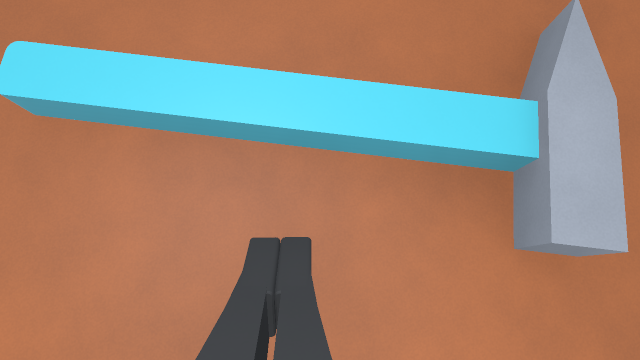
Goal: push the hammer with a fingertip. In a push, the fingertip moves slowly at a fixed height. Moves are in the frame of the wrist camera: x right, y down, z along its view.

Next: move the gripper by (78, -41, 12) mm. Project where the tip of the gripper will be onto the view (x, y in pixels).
(501, 138)

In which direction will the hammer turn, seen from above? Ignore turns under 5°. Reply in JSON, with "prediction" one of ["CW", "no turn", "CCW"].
{"prediction": "CW"}

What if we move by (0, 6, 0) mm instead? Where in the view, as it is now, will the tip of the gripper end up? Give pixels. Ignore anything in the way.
(281, 277)
